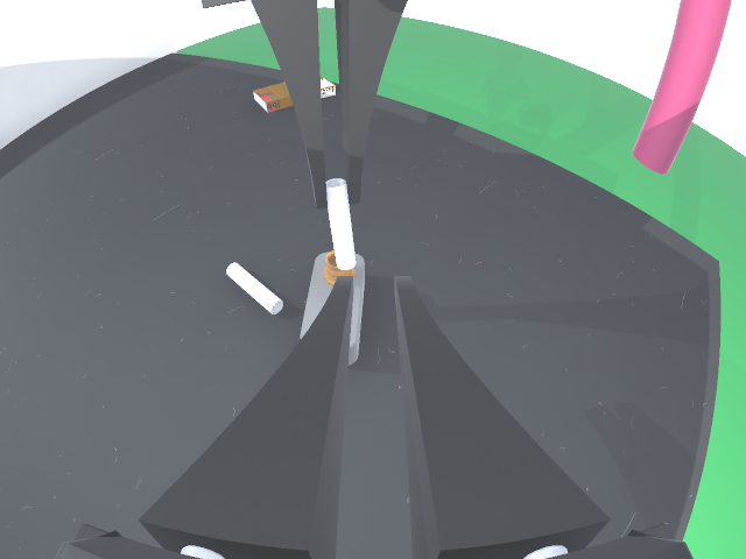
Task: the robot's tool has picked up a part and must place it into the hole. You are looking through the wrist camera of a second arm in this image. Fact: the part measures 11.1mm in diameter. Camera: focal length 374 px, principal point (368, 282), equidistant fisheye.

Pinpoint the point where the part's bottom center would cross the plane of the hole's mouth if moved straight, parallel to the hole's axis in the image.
(346, 268)
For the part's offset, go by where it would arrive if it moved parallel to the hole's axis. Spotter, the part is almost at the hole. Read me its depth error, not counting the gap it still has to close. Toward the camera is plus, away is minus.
+8.2 mm
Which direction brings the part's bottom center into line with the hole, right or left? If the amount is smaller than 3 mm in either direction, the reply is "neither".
left
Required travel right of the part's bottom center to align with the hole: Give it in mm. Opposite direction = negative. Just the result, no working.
-4.5
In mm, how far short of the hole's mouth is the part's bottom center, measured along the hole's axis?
3.8 mm
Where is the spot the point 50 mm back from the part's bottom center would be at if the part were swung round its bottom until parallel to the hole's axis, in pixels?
(342, 194)
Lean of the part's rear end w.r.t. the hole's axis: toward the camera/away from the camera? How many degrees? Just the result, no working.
away, 11.3 degrees
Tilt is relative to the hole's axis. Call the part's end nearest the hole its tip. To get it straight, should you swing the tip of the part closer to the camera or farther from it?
farther
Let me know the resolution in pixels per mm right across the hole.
1.7
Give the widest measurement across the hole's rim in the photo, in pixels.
19 px
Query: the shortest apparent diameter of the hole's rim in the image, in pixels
14 px
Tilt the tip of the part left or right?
Left
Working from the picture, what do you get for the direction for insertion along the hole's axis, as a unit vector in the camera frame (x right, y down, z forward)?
[-0.01, 0.63, 0.78]
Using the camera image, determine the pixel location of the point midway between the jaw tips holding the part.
(337, 203)
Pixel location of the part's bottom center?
(346, 264)
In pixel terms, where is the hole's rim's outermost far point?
(337, 251)
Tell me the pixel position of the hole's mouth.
(338, 258)
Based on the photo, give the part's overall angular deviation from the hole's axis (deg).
11.9 degrees
